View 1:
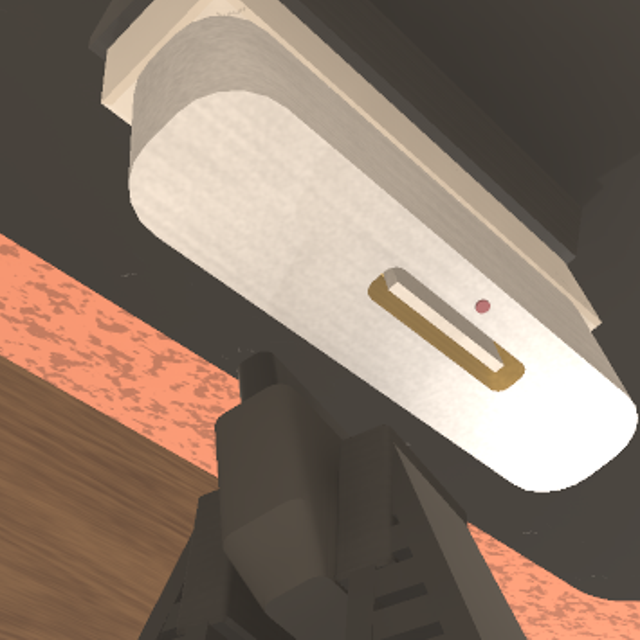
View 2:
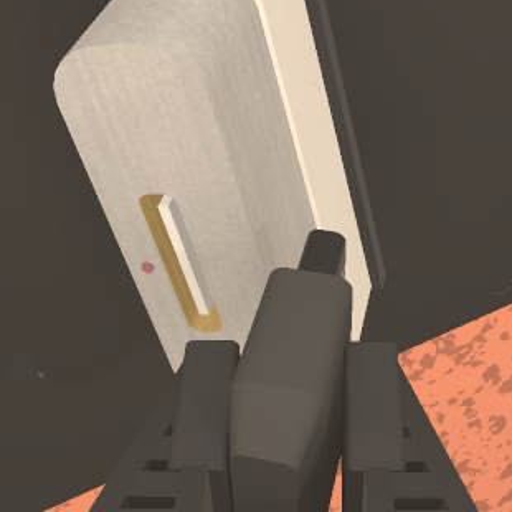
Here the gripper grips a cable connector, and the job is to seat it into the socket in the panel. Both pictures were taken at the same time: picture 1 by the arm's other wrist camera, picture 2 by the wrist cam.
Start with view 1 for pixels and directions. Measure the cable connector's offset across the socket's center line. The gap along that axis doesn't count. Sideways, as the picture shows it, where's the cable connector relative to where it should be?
Too far left
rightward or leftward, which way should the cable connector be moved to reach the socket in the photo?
rightward
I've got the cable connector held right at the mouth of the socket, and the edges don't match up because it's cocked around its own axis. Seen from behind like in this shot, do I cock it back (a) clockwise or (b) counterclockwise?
b
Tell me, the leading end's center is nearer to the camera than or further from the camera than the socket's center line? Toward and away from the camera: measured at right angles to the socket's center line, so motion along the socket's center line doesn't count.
Further
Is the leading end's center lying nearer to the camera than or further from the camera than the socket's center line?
Further
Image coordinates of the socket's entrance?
(450, 332)
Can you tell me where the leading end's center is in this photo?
(309, 418)
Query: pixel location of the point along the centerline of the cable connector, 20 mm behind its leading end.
(330, 536)
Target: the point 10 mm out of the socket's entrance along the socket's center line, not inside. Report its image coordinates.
(469, 382)
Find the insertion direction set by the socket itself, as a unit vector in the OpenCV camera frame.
[-0.18, -0.51, 0.84]
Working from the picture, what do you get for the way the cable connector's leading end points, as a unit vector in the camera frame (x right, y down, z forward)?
[-0.18, -0.51, 0.84]
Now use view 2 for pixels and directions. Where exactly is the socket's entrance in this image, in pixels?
(182, 266)
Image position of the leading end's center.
(326, 299)
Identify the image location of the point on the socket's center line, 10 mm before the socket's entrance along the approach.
(159, 317)
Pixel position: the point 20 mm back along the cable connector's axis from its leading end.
(294, 414)
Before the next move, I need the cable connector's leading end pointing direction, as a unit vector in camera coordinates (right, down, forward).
[0.20, -0.58, 0.79]
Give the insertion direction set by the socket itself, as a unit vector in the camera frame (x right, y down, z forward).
[0.20, -0.58, 0.79]
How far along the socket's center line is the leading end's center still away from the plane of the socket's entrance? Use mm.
1.2 mm
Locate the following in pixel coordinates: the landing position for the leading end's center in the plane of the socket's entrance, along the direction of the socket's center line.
(327, 293)
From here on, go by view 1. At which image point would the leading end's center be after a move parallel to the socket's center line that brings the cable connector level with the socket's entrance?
(307, 412)
